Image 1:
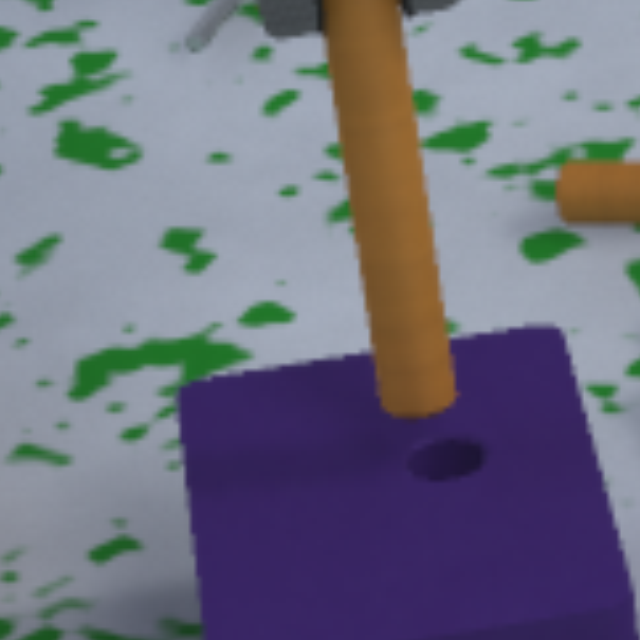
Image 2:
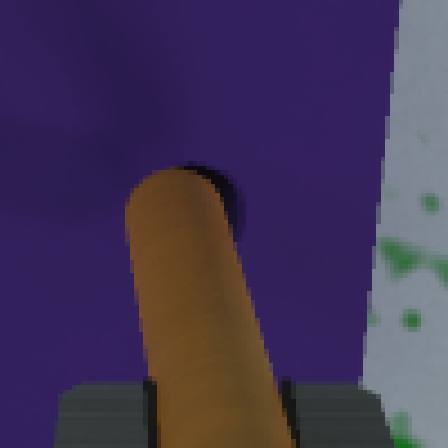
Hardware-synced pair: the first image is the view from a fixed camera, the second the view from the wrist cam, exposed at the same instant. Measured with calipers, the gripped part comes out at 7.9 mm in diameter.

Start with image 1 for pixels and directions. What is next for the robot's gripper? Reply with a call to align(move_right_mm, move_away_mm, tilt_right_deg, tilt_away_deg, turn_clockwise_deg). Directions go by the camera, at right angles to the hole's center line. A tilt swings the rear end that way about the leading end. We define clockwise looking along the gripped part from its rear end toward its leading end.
align(1.8, -1.9, 0, -6, 0)
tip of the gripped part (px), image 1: (419, 406)
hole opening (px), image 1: (445, 456)
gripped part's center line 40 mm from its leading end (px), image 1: (364, 41)
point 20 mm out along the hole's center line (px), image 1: (420, 289)
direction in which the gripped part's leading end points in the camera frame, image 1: [0.10, 0.87, 0.48]
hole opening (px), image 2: (190, 213)
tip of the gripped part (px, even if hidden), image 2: (174, 214)
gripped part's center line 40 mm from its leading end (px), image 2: (211, 383)
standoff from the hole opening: 0.53 cm
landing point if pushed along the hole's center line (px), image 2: (170, 189)
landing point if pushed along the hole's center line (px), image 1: (426, 449)
